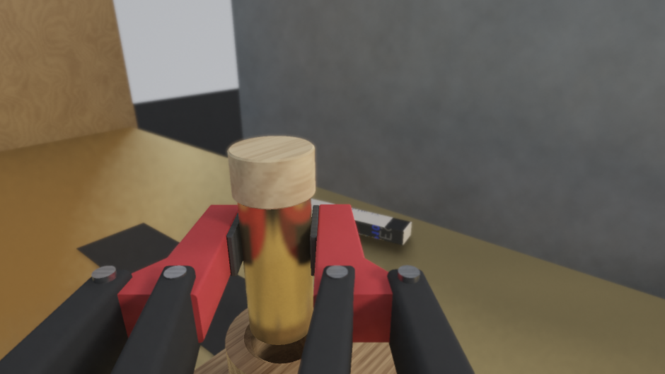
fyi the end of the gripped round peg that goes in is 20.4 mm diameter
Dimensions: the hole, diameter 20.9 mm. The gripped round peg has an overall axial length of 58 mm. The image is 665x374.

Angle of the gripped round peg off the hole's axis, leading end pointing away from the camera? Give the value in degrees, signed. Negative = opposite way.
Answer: 0.0

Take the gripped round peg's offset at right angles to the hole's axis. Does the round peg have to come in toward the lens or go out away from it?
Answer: in

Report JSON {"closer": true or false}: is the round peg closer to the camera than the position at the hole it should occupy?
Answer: {"closer": false}

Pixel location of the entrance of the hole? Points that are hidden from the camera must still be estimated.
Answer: (284, 332)

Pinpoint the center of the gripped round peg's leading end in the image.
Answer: (282, 320)

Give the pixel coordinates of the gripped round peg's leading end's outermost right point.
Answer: (313, 317)

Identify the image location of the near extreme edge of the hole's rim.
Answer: (285, 358)

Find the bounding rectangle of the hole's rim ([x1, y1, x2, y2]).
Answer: [250, 310, 316, 358]

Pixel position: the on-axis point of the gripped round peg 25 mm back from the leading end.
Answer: (277, 253)

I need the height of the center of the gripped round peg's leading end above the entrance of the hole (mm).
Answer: 2.9

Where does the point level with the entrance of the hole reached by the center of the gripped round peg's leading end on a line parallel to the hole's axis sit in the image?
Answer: (282, 328)

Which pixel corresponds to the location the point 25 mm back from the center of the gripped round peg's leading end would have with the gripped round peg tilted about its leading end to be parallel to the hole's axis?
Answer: (277, 253)
